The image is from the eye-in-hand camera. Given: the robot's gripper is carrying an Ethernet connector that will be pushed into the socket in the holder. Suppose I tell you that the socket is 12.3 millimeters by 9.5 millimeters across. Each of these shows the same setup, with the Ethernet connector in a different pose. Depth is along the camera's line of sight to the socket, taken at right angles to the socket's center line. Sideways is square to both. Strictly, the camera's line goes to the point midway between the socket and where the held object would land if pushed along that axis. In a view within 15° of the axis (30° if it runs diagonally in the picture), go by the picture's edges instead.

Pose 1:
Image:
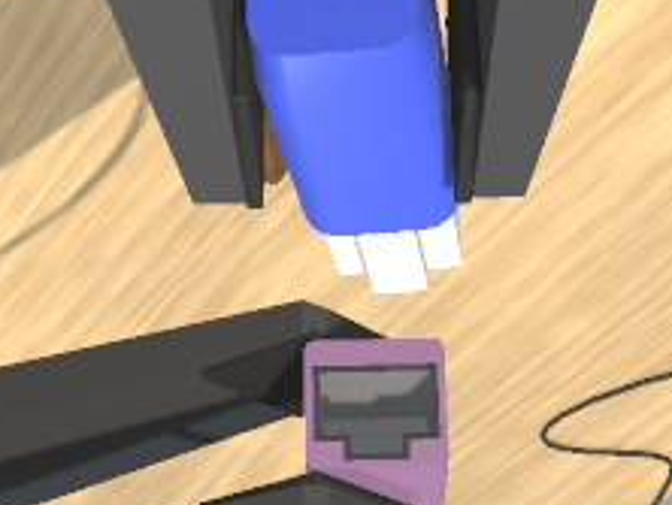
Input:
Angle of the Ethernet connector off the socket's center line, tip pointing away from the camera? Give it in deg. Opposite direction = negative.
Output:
1
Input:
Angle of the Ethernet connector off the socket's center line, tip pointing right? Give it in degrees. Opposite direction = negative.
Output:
7
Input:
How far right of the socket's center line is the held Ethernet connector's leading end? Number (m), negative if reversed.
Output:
0.0024
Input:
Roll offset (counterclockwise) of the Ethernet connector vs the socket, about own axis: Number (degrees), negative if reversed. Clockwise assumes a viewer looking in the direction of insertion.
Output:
0

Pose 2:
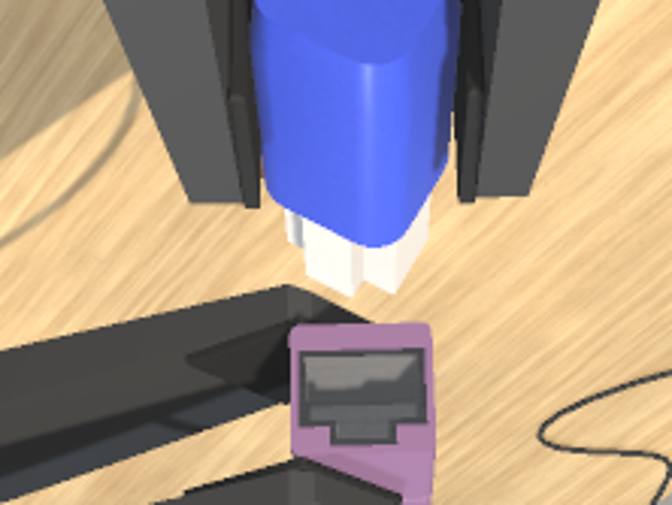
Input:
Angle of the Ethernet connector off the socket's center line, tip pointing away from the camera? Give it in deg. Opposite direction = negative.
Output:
1
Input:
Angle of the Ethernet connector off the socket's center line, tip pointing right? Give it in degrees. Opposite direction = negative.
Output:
-1
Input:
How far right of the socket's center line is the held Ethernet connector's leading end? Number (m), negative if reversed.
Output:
-0.0001
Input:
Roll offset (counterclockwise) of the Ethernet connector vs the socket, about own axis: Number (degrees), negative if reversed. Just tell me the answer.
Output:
-31

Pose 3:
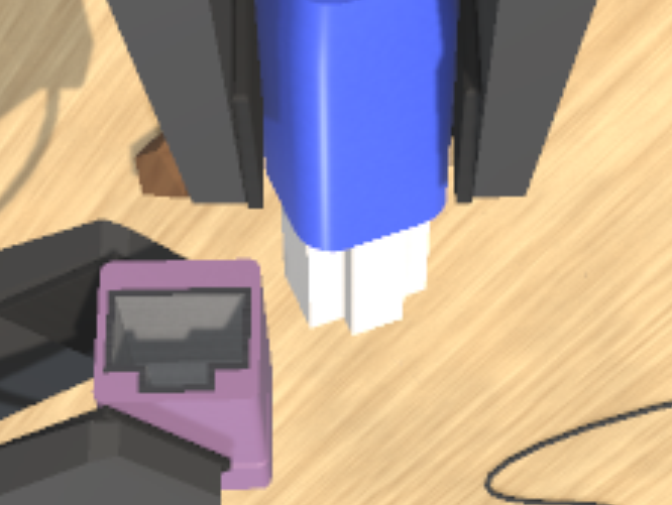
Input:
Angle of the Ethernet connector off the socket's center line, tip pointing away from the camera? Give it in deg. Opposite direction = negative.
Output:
-7
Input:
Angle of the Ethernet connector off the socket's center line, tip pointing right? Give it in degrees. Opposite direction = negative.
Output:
-2
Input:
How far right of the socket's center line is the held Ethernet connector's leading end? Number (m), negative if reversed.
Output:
0.0171
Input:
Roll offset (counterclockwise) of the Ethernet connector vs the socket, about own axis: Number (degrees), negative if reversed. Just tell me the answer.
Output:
21

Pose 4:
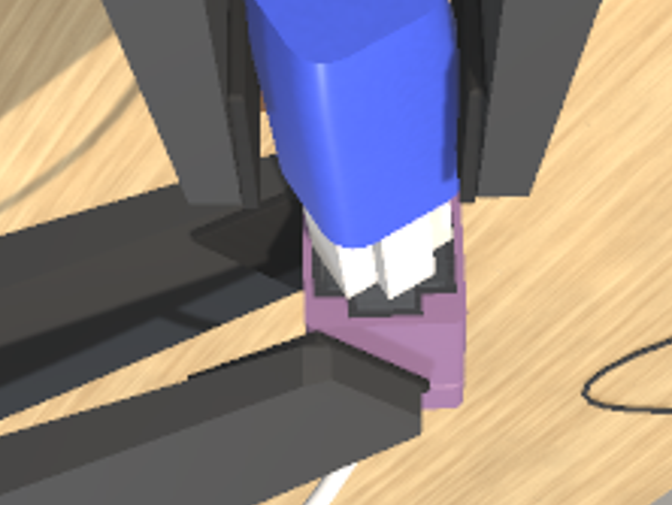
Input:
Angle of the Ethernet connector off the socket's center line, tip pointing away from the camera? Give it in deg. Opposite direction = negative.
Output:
0
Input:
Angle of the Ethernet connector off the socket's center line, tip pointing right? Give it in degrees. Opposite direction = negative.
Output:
2
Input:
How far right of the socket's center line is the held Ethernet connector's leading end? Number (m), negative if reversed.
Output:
0.0000
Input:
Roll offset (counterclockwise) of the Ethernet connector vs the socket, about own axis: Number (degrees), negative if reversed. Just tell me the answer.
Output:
29

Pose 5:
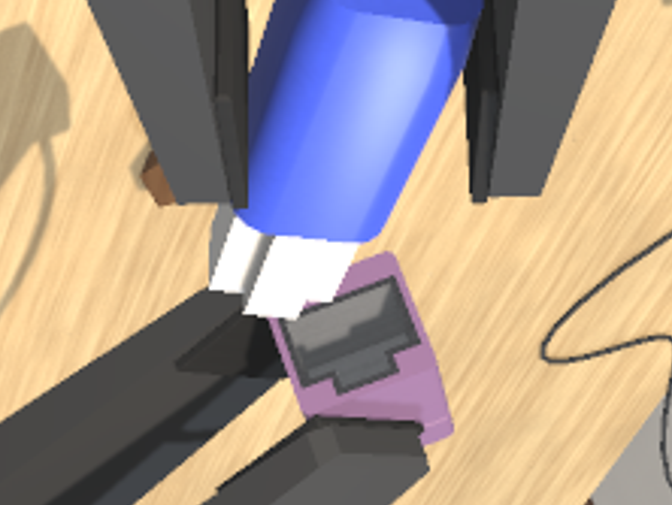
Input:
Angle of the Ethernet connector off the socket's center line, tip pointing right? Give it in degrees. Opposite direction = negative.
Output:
-24
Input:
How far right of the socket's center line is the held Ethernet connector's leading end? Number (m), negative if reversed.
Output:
-0.0049
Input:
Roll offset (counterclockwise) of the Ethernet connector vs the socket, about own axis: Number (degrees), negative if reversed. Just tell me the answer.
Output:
-18

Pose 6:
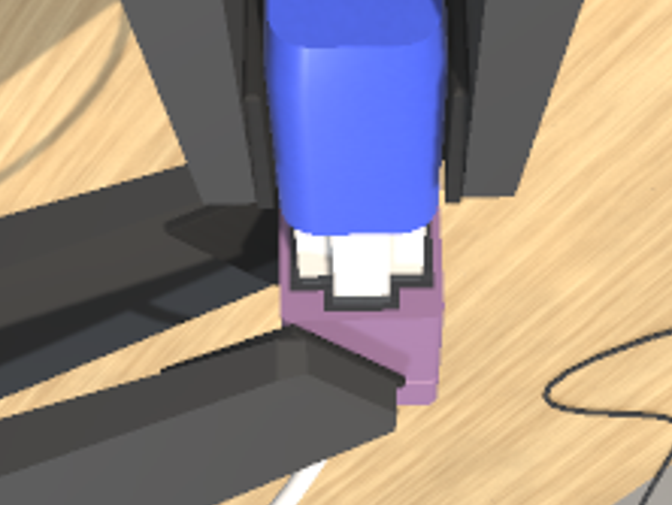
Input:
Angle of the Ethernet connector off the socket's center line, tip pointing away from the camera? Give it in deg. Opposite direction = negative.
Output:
0
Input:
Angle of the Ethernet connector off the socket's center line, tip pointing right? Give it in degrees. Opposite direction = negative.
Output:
0
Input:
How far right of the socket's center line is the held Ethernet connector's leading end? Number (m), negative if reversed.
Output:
0.0000
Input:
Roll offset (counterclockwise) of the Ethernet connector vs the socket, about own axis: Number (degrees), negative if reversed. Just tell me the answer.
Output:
0

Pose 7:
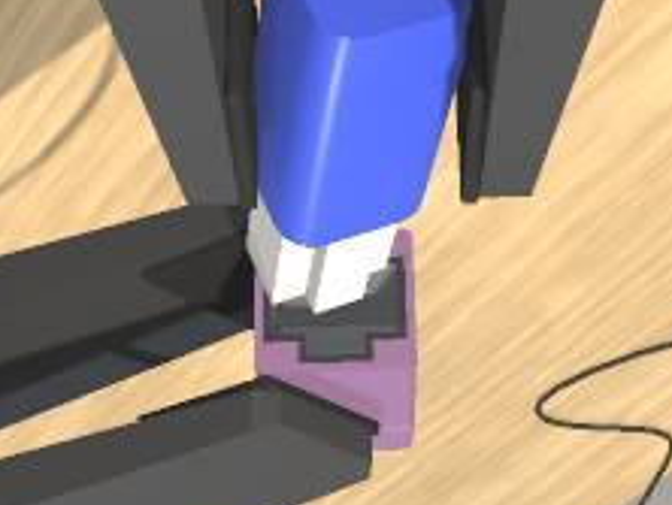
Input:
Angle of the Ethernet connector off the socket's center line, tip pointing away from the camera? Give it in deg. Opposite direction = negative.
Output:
-3
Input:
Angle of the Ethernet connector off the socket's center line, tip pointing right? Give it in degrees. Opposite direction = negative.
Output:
-8
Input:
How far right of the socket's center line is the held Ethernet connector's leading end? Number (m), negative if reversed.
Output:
-0.0015
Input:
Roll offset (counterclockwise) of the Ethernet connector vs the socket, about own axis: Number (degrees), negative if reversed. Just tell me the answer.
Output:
22

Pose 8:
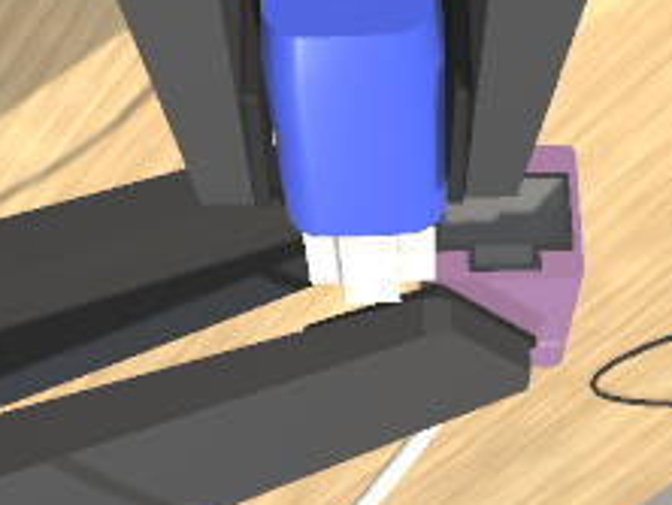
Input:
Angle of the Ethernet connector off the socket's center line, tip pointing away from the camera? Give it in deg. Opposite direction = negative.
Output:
-2
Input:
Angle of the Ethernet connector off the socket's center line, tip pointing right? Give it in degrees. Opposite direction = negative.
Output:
2
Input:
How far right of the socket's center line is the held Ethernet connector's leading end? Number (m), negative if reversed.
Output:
-0.0123
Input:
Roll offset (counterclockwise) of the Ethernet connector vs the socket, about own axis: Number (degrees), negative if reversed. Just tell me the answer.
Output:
1
